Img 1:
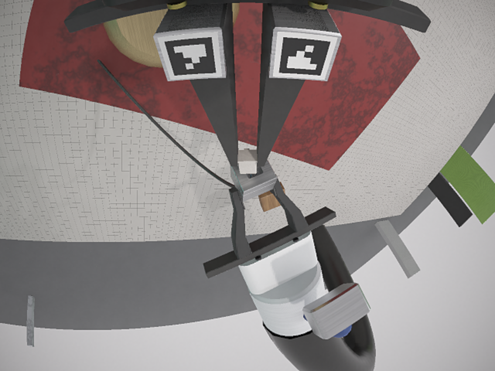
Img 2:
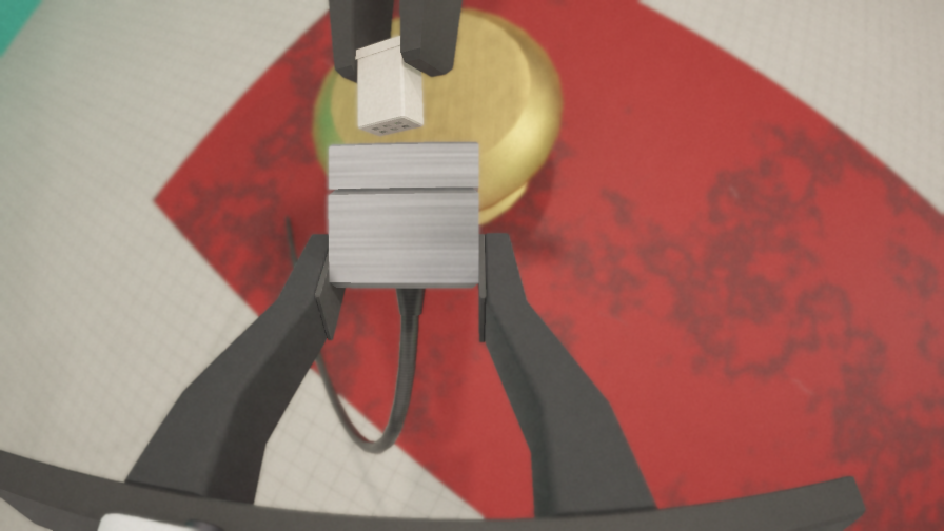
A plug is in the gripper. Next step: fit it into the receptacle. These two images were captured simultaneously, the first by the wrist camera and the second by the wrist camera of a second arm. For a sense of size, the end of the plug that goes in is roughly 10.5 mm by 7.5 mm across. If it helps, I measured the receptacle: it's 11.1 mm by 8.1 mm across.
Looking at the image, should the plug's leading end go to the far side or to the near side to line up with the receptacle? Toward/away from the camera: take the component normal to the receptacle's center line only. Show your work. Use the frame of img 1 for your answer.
Img 1: tip at (248, 168), receptacle at (253, 170)
Img 2: tip at (390, 127), receptacle at (410, 151)
Let g be the gap along the axis, d the offset away from img 1's camera, and s the offset to the right in img 1
s ≈ -3.8 mm
In img 1 it looks 0.7 mm out along the axis: 0.41 g + 0.91 d + 0.03 s = 0.7
In img 2 it looks 4.5 mm out along the axis: 0.99 g - 0.11 d + 0.09 s = 4.5
Solving: g = 4.8 mm, d = -1.2 mm
Answer: Far side
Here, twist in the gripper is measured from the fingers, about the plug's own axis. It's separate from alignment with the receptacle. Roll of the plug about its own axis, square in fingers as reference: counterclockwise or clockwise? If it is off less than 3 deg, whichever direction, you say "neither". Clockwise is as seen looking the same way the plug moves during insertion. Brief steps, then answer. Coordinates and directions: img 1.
Across its tip, its midline runs from (240, 168) to (256, 168)
Square in the fingers, that would run from (240, 168) to (256, 168)
So it's rolled about 0°
Answer: neither
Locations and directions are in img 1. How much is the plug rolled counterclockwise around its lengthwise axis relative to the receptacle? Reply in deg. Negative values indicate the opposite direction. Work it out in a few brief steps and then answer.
Across its tip, its midline runs from (240, 168) to (256, 168)
Matched to the receptacle, that would run from (240, 171) to (255, 165)
So it's rolled about 25° clockwise
Answer: -25
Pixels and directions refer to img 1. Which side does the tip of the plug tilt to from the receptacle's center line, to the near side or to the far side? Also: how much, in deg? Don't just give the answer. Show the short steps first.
If it were straight, the plug would be seen about 24° from end-on
It's seen about 29° from end-on
Its tail end leans 29 - 24 = 5° to the far side, so its tip points to the near side
Answer: Near side, 5 deg
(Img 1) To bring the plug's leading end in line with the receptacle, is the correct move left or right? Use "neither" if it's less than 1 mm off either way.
Right
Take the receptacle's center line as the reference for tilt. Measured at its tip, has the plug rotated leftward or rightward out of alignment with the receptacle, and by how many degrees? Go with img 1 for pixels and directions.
Rightward, 6°
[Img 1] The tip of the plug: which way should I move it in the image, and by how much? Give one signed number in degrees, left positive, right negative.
6°
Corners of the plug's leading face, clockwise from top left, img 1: (240, 163), (256, 163), (256, 173), (239, 174)
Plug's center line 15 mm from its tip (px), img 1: (246, 156)
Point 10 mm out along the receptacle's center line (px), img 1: (254, 164)
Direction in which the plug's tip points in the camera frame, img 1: [0.05, 0.42, 0.91]
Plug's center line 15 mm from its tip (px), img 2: (389, 55)
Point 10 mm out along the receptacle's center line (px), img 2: (410, 98)
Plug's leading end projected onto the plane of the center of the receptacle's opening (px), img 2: (390, 152)
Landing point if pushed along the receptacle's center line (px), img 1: (247, 171)
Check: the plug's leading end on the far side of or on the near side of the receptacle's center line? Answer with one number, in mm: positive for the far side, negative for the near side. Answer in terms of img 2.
1.5
